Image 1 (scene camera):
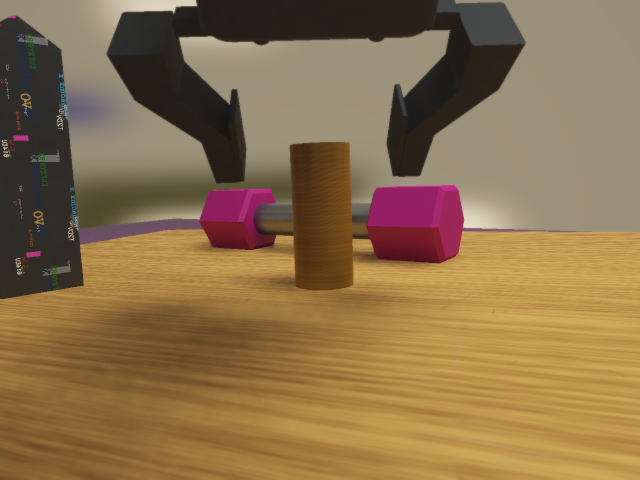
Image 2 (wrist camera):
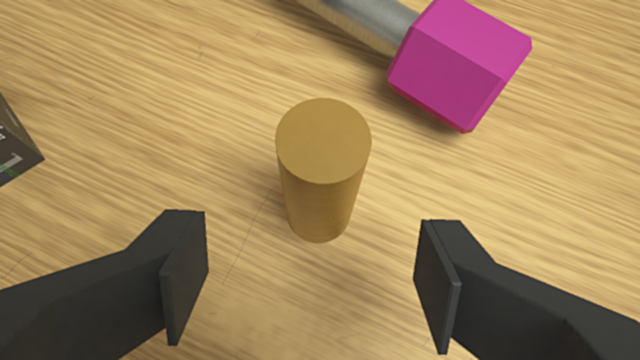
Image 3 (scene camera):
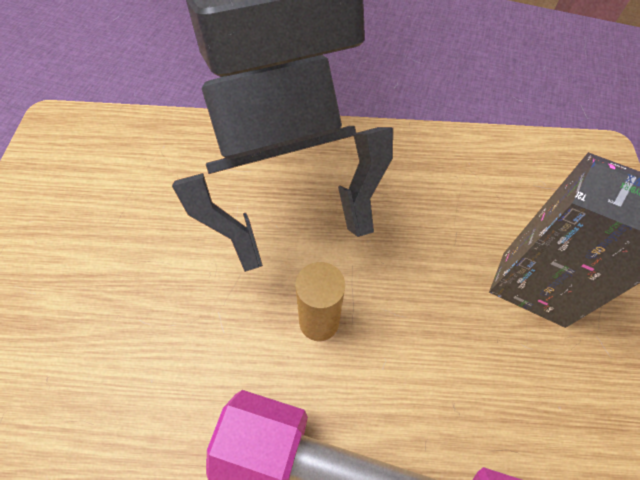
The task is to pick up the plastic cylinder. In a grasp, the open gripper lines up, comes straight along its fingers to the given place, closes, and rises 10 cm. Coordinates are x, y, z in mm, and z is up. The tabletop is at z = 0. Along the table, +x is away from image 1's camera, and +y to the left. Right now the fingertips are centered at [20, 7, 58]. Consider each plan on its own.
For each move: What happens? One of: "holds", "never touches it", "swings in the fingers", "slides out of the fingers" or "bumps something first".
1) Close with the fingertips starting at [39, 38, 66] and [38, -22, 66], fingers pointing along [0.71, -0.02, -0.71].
slides out of the fingers
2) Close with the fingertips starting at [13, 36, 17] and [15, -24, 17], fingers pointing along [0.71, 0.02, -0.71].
never touches it
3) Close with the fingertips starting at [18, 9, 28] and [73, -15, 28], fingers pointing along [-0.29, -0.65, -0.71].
holds
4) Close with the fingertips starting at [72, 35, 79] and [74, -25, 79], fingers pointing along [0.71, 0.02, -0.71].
never touches it
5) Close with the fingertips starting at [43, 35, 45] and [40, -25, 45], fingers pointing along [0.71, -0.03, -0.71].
holds
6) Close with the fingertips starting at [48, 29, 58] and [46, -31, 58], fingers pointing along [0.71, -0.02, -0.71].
holds
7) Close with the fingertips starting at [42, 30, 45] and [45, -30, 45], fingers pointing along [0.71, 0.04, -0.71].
holds
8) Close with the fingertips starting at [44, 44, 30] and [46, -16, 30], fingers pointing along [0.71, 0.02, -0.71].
holds
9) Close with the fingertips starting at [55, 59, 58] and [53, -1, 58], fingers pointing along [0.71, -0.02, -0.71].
bumps something first
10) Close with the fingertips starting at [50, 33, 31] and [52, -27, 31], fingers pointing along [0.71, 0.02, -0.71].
holds
